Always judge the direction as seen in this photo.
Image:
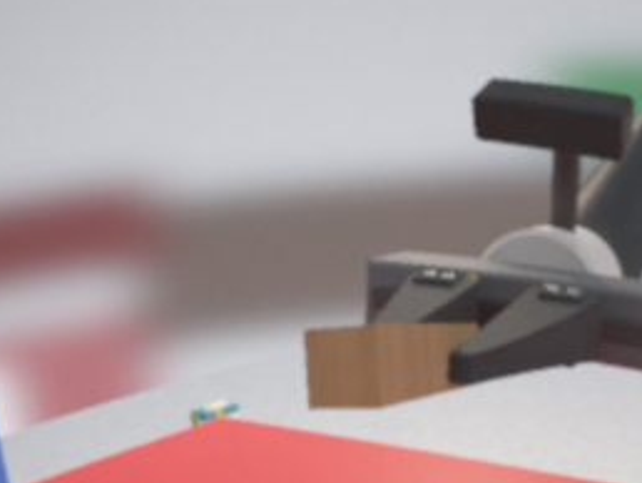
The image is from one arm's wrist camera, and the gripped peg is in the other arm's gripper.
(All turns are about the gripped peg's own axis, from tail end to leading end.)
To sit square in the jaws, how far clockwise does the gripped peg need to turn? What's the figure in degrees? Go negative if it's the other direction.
+10

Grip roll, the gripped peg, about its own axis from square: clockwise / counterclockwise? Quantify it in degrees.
10° counterclockwise
